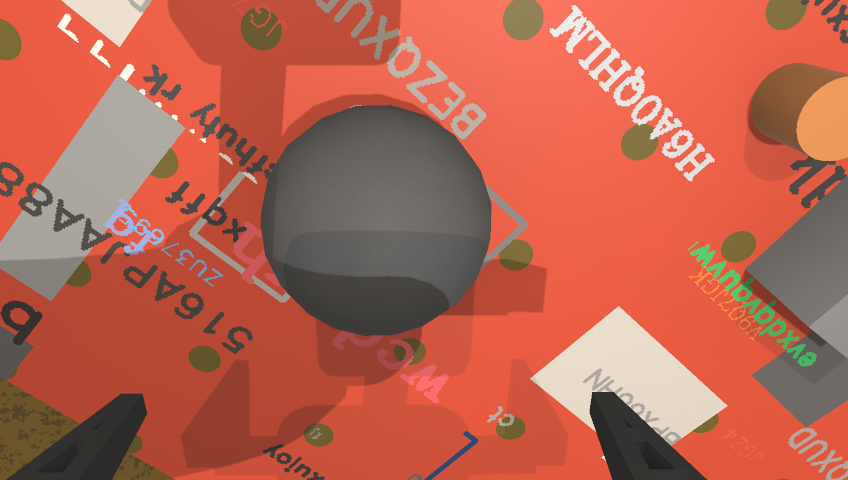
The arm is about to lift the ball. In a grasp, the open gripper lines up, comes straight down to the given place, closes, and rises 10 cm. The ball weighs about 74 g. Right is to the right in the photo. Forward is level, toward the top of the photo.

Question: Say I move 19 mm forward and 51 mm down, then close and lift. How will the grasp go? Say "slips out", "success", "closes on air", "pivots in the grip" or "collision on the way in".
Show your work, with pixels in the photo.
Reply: Open fingertips: [211, 221] and [548, 221]
Their height above the table: 33 mm
Way in: clear.
The fingers overlap it by 29 mm from their tips.
Width at the pads: 60 mm
Once gripped, the pads press on it about 10° from head-on.
Weight: about 74 g
Center of mass: [377, 221], 2 mm horizontally from the middle of where it's gripped
The pads can hold that.
Answer: success
